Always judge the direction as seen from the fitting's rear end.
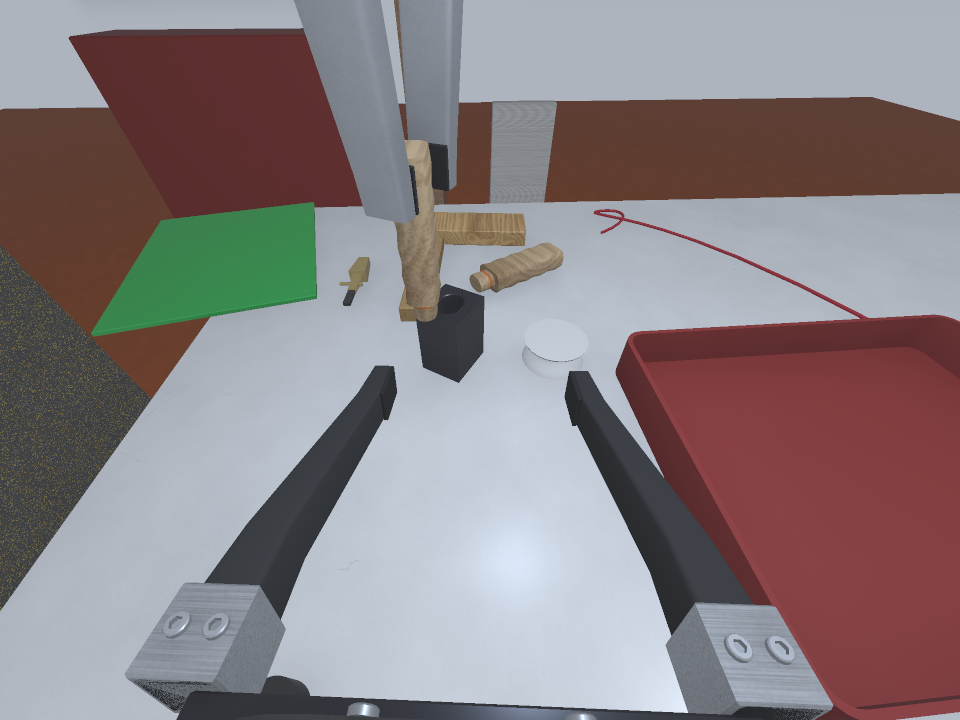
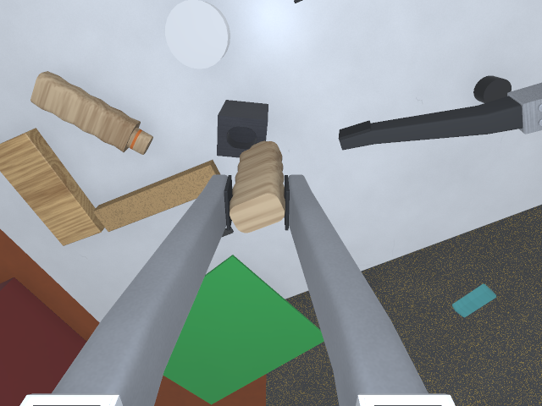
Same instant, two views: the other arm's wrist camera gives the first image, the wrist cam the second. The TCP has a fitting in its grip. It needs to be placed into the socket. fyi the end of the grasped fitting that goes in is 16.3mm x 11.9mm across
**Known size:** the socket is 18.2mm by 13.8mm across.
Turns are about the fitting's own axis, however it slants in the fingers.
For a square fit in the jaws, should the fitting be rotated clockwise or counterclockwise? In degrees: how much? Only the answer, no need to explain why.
24° clockwise
